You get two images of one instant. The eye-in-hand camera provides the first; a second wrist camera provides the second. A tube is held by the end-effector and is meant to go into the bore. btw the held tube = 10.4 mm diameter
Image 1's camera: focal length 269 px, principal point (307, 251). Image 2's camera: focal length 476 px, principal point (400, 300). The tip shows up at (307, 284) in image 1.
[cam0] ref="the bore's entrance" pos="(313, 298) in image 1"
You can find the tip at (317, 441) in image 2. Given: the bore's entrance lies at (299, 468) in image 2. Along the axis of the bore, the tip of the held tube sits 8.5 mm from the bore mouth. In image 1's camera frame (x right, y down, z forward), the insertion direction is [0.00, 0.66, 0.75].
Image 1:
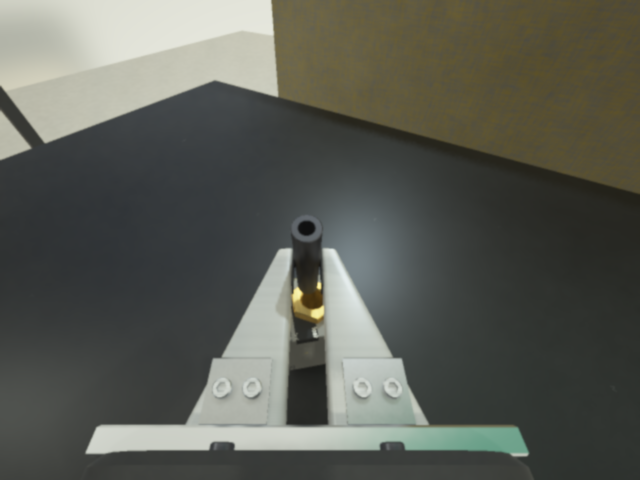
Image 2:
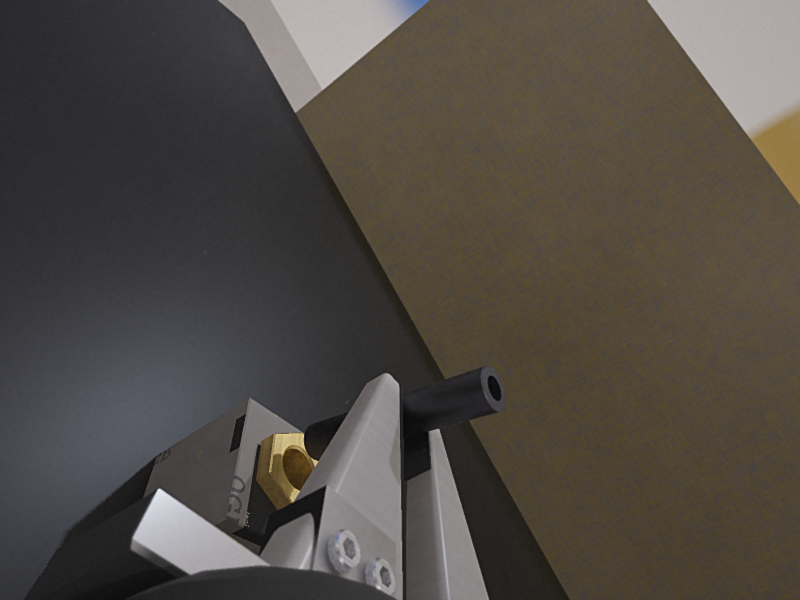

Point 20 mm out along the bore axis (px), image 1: (313, 275)
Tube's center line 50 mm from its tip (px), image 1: (306, 237)
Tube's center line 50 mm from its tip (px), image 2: (469, 395)
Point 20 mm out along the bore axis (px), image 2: (355, 438)
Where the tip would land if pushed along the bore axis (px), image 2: (295, 454)
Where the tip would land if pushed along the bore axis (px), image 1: (307, 293)
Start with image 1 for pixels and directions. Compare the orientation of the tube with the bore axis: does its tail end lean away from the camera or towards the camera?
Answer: Towards
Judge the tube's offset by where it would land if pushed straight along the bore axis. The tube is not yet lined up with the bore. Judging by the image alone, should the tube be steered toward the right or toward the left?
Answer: Toward the right
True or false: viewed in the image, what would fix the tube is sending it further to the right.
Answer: True
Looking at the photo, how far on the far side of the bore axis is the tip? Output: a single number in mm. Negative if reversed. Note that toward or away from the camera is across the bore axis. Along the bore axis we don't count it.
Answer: +3
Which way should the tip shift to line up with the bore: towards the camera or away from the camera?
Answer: Towards
